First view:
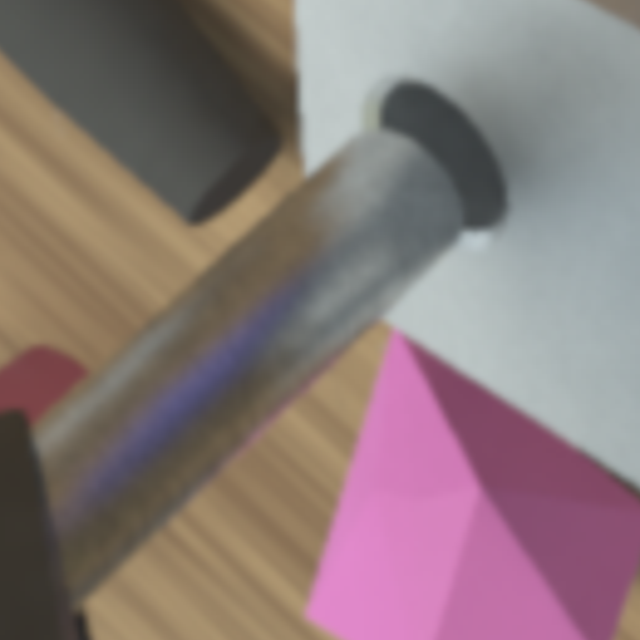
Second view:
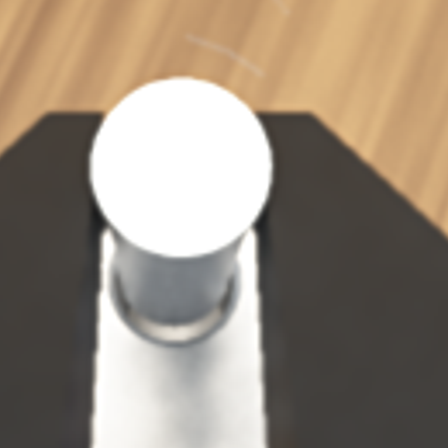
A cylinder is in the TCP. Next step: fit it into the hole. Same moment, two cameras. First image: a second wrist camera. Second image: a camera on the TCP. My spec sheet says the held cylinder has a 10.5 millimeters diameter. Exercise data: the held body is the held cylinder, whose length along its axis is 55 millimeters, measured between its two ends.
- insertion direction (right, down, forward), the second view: [0.00, 0.36, 0.93]
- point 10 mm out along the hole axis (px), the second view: (173, 251)
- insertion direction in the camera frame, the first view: [0.75, -0.56, 0.34]
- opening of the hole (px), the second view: (174, 278)
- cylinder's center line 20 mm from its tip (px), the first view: (223, 360)
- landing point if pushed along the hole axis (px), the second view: (174, 283)
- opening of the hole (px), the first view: (433, 163)
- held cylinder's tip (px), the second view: (174, 273)
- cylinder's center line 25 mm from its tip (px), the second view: (176, 237)
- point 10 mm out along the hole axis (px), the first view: (332, 238)
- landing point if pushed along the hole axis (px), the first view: (438, 166)
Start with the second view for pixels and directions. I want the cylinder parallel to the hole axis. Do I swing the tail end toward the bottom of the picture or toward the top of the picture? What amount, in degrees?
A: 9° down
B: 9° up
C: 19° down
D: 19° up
B
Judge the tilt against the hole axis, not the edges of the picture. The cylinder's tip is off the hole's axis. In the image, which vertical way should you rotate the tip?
Down
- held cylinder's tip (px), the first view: (400, 194)
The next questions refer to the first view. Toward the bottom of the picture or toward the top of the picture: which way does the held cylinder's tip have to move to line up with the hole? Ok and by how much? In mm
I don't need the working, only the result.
0 mm
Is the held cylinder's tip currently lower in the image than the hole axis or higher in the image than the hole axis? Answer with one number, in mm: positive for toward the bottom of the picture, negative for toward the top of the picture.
0
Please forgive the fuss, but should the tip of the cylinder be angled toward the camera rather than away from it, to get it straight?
Yes
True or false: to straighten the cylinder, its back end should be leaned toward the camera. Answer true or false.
false
